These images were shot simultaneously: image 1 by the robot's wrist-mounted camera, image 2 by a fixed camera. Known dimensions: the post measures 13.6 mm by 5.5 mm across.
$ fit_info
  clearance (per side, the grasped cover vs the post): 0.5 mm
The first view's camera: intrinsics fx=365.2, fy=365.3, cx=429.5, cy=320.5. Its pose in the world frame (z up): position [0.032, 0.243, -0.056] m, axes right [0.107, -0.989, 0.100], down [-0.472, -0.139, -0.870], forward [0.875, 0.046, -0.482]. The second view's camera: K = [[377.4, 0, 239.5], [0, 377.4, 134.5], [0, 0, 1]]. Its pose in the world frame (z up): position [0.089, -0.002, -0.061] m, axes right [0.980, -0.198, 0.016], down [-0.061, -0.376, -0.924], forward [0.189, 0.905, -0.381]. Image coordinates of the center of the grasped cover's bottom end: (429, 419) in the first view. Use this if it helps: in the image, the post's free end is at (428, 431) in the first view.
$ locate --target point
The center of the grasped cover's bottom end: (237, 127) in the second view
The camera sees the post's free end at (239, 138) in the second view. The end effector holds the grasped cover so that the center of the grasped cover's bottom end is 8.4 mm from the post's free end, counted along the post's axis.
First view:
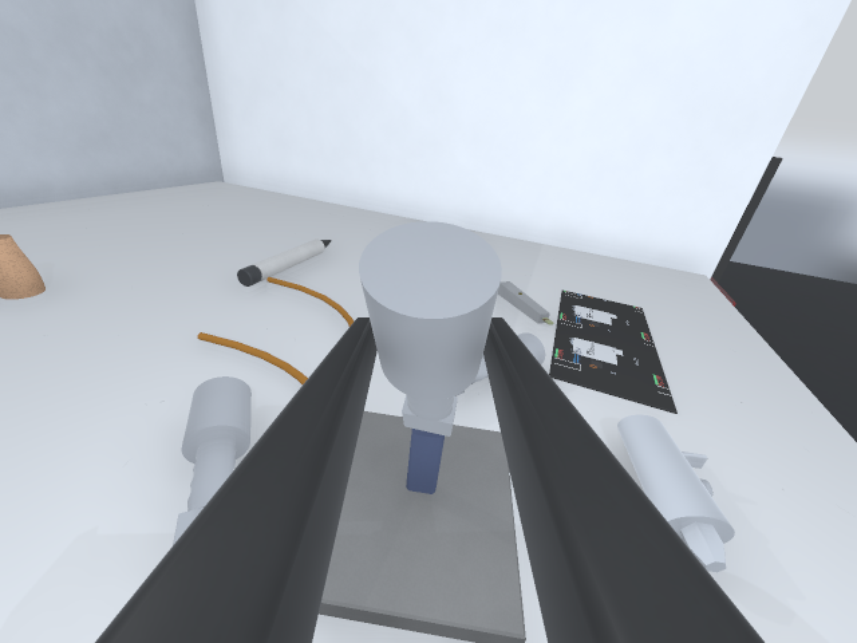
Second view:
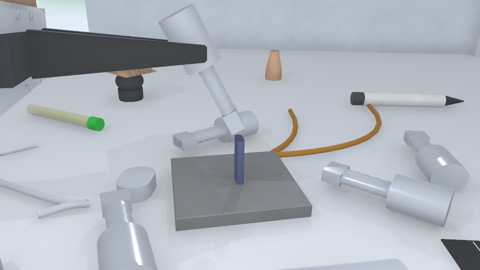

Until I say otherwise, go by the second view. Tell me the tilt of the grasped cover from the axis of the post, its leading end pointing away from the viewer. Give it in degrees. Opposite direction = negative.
3
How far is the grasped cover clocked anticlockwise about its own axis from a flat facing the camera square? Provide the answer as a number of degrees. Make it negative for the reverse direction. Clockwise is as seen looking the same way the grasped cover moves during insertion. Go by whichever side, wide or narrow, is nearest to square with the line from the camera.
-5
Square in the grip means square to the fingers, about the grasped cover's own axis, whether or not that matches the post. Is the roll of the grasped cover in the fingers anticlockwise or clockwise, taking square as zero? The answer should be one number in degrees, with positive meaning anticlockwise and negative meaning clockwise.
-13
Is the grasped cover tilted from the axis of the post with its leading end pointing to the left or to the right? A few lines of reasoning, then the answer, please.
Leading end at (237, 127)
50 mm back along its center line: (203, 65)
If it were straight, that would be at (238, 56)
The difference has a component of 34.3 px to the left
At about 1.51 px/mm, that's 34.3 / 1.51 = 22.7 mm
Its rear end leans asin(22.7 / 50) = 27° that way, so its leading end points to the right
So: Right
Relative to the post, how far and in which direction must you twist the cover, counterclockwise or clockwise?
Twist it 5° counterclockwise.
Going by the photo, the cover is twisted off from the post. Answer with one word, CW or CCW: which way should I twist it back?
CCW
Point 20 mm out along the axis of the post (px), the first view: (433, 393)
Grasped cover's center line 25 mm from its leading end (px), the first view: (429, 393)
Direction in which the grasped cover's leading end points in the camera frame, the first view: [0.00, 0.57, 0.82]
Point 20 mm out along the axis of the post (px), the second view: (239, 111)
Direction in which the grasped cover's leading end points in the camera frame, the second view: [0.44, 0.81, 0.39]
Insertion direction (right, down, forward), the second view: [-0.02, 0.92, 0.38]
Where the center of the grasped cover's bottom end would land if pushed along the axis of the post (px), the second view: (237, 138)
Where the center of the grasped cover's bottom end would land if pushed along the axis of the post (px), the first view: (427, 434)
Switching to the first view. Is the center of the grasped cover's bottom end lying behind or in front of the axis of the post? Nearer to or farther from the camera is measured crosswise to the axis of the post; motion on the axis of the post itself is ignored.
In front
